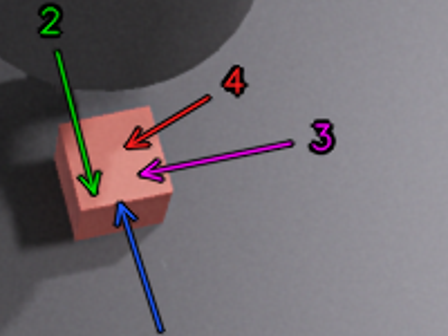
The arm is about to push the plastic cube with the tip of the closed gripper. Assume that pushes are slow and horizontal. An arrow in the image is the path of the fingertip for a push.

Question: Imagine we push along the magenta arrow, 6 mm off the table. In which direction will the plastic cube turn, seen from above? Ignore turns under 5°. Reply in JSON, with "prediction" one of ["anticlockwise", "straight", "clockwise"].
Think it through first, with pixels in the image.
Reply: The push goes from (290, 143) to (141, 173).
In the image, it goes mostly left.
The center of mass is at (112, 174). Projected to the push's height, it's at (110, 182).
The push's line passes through the center of mass.
Pushing left, through the center of mass, slides it with almost no turn.
Answer: {"prediction": "straight"}
